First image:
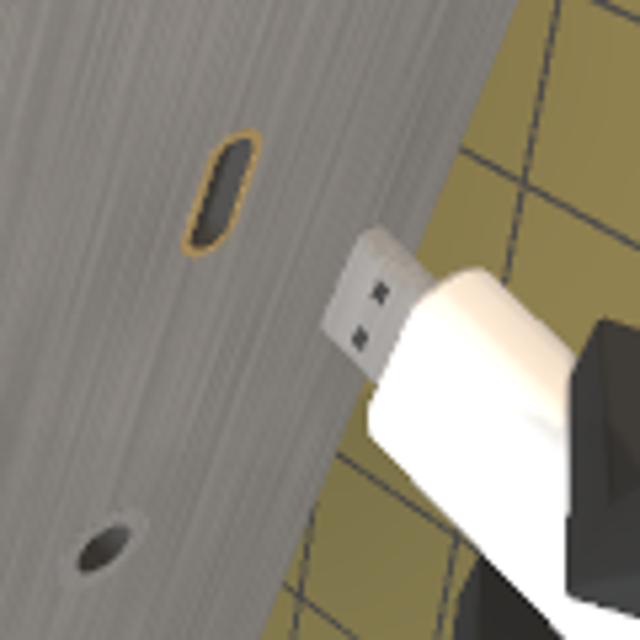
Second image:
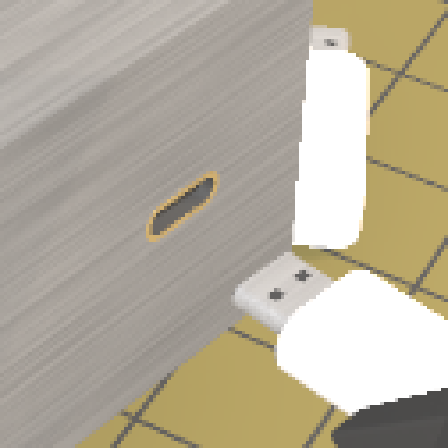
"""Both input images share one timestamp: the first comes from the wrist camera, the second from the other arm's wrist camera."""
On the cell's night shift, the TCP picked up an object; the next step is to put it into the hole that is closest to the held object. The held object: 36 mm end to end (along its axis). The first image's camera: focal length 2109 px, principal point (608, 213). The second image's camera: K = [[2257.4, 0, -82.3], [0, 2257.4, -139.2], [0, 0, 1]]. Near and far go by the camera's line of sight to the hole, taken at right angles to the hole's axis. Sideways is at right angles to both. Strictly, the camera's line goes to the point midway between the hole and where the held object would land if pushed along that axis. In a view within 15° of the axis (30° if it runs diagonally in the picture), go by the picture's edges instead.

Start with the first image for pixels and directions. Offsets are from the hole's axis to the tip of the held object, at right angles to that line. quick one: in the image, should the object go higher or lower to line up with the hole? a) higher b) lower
b
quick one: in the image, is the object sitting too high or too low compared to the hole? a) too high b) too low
a
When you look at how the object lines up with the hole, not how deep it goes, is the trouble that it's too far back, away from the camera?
Yes
